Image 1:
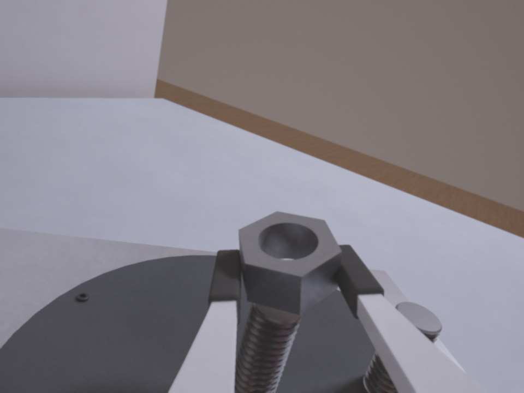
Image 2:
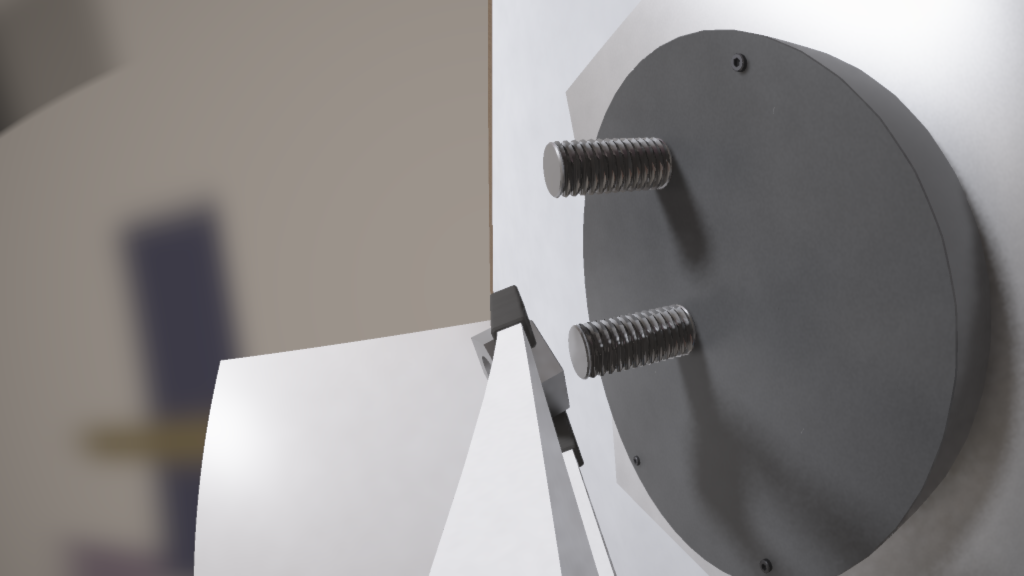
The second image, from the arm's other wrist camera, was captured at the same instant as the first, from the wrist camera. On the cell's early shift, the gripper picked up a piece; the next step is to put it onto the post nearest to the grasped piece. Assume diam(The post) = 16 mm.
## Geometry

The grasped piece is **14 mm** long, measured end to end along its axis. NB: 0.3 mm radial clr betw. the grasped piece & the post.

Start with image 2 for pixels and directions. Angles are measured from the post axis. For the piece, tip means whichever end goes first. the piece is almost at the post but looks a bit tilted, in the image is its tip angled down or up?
its tip is angled up.

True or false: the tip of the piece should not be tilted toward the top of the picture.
True

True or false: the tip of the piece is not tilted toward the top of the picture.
False

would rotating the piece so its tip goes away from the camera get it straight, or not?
no

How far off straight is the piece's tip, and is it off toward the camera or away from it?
2°, away from the camera

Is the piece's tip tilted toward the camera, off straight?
No.
